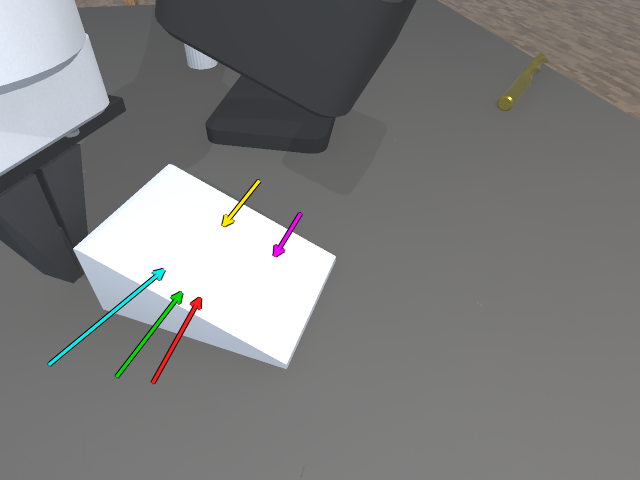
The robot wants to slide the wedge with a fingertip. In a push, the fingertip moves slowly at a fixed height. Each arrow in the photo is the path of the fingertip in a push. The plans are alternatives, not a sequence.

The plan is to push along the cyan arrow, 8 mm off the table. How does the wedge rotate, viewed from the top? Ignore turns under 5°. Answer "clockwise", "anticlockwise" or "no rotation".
clockwise

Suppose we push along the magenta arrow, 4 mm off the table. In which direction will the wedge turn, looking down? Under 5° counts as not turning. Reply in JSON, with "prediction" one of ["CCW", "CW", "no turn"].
{"prediction": "CW"}
